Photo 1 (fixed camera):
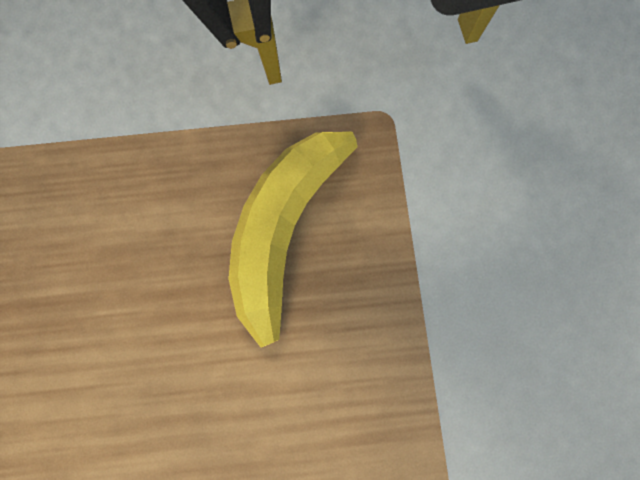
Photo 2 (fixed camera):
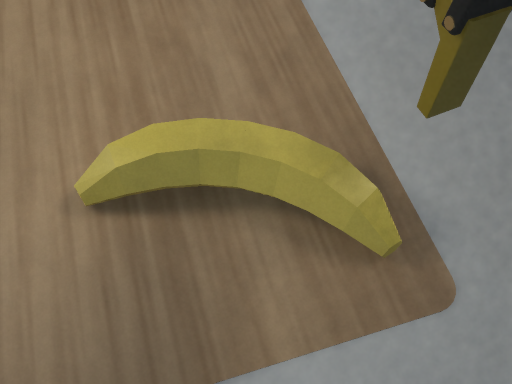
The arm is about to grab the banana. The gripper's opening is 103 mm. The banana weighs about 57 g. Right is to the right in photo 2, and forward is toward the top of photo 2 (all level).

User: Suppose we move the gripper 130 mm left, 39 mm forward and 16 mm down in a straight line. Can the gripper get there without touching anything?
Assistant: Yes.
